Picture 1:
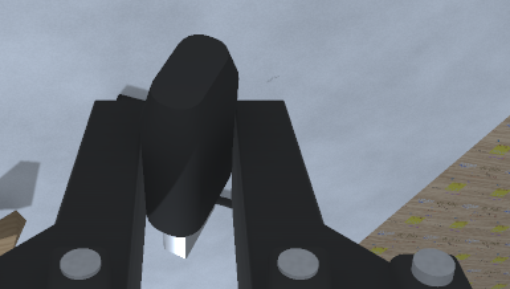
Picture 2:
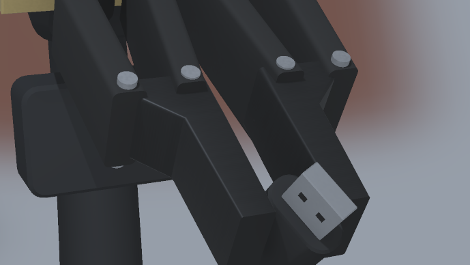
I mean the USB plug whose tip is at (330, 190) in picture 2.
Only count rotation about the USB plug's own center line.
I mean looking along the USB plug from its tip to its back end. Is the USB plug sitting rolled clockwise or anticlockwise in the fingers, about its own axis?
anticlockwise
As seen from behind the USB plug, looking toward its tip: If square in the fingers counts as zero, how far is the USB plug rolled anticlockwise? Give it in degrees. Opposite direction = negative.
-26.5
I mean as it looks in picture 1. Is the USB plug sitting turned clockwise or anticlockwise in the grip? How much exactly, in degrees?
26.5 degrees clockwise
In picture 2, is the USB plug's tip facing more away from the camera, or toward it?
toward
